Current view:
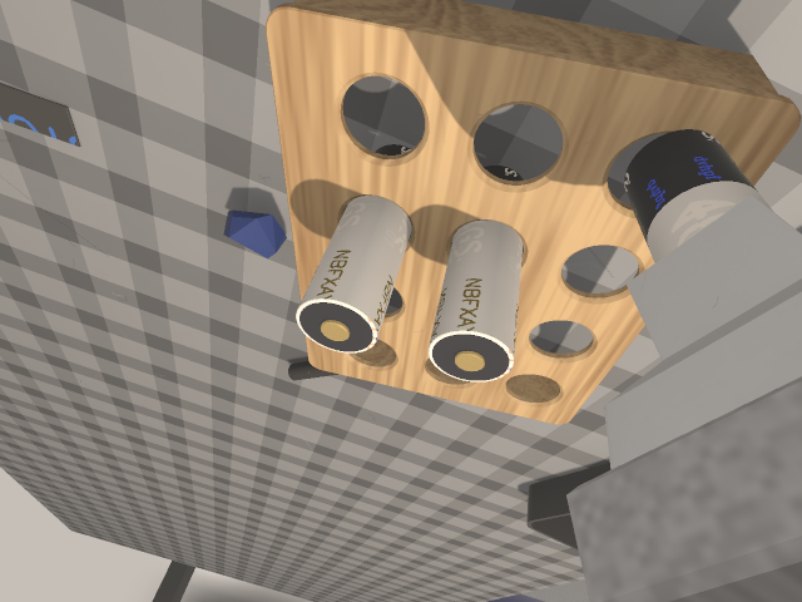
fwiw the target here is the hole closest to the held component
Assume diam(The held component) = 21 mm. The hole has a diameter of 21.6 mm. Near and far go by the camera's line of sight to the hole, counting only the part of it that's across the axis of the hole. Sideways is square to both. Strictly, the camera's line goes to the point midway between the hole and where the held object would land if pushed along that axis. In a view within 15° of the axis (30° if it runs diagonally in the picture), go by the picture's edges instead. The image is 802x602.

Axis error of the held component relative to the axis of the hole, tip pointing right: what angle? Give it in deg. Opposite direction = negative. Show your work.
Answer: Tip at [672, 172]
20 mm back along its center line: [700, 222]
If it were straight, that would be at [686, 226]
The difference has a component of 14.5 px right
At about 5.77 px/mm, that's 14.5 / 5.77 = 2.5 mm
Its tail end leans asin(2.5 / 20) = 7° that way, so its tip points left
Answer: -7
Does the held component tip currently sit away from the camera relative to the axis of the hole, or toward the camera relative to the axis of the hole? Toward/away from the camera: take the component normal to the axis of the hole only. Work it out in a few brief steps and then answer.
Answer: Tip at [672, 172], hole at [656, 178]
Gap along the axis ≈ 1.3 mm
Pushed straight in, it lands at [671, 169]
Its miss has a component of 4.5 px toward the camera
Scale that way ≈ 3.49 px/mm
Offset = 4.5 / 3.49 = 1.3 mm
Answer: toward
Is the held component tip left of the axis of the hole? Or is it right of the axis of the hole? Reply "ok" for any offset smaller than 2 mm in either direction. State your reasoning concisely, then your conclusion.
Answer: Tip at [672, 172], hole at [656, 178]
Gap along the axis ≈ 1.3 mm
Pushed straight in, it lands at [671, 169]
Its miss has a component of 16.7 px right
Scale that way ≈ 4.9 px/mm
Offset = 16.7 / 4.9 = 3.4 mm
Answer: right
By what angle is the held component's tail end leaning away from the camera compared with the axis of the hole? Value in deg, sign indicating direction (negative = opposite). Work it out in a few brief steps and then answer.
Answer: Tip at [672, 172]
20 mm back along its center line: [700, 222]
If it were straight, that would be at [686, 226]
The difference has a component of 0.4 px toward the camera
At about 3.72 px/mm, that's 0.4 / 3.72 = 0.1 mm
Its tail end leans asin(0.1 / 20) = 0° that way
Answer: 0
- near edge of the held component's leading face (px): [662, 134]
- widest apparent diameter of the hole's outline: 104 px
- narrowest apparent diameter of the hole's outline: 74 px
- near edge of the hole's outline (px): [646, 140]
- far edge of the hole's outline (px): [665, 212]
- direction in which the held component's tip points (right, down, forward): [0.09, -0.70, 0.70]
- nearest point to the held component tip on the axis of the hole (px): [657, 181]
